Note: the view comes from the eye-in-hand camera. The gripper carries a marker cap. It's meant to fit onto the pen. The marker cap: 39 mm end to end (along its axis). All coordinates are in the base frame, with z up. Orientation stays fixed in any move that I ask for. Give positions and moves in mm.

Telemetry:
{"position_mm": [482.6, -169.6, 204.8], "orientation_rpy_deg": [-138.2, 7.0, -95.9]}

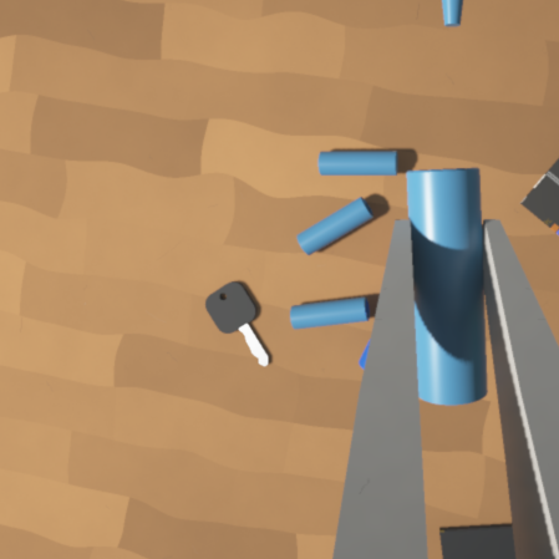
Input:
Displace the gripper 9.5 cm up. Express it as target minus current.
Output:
[0.0, 0.0, 95.0]
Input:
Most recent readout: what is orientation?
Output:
[-138.2, 7.0, -95.9]
